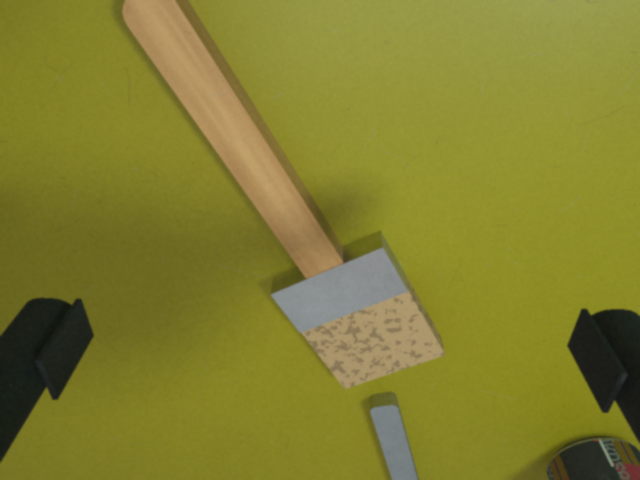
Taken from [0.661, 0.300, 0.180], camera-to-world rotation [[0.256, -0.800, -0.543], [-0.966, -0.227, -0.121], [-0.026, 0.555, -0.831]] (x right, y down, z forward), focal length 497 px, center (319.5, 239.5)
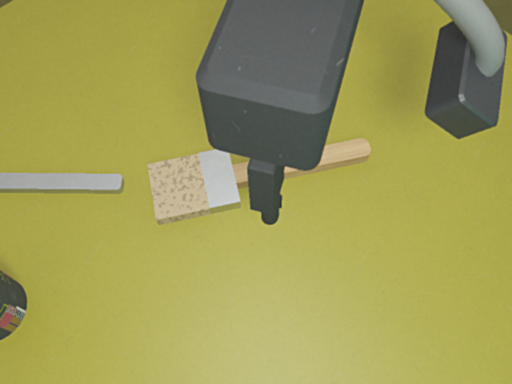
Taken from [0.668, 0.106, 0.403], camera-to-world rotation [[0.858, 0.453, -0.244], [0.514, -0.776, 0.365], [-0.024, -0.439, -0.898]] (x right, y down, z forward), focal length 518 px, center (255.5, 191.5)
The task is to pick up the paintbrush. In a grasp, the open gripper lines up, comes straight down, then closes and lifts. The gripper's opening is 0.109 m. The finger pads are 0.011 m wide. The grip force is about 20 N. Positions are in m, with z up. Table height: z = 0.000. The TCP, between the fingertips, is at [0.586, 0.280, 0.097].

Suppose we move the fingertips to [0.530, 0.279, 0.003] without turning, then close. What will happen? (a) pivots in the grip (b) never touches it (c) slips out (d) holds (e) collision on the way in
d
